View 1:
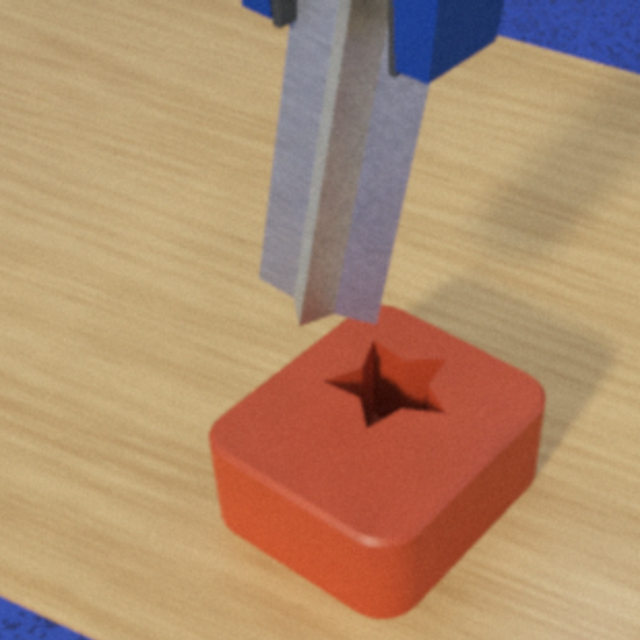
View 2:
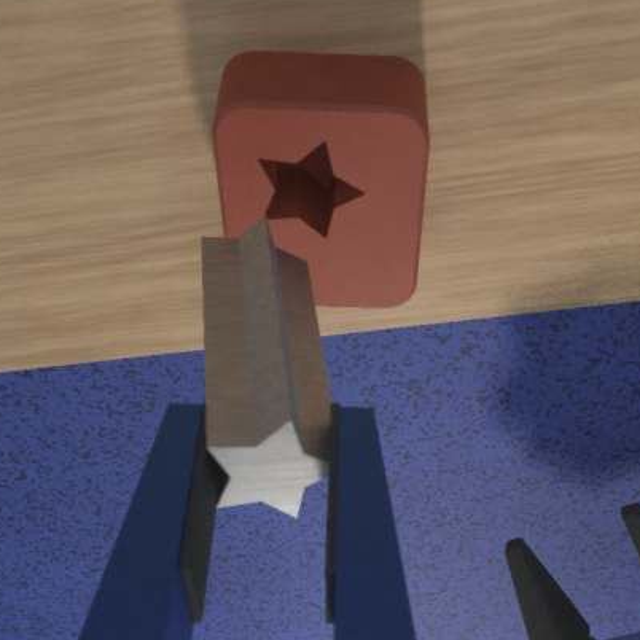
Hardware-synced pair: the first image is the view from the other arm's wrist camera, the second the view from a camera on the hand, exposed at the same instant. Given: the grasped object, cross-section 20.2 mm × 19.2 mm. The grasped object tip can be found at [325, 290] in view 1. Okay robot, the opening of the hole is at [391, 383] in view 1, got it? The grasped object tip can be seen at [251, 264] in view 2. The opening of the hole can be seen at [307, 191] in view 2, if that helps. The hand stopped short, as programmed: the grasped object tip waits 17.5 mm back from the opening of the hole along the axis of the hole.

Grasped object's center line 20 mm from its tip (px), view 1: [344, 184]
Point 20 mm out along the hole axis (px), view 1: [391, 289]
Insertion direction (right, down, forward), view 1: [-0.05, 0.67, 0.74]
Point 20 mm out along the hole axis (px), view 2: [303, 255]
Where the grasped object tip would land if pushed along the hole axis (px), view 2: [257, 208]
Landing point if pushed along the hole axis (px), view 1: [329, 371]
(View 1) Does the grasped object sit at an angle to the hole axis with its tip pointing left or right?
Left
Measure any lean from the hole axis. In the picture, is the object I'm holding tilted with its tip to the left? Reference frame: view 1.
Yes
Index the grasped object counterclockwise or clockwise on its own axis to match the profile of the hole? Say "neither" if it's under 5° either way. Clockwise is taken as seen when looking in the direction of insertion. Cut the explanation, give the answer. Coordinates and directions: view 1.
neither
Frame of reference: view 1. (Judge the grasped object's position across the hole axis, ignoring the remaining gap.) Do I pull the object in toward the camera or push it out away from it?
Pull it in toward the camera, 3.2 mm.
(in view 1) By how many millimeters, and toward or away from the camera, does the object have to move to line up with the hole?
3.2 mm toward the camera.
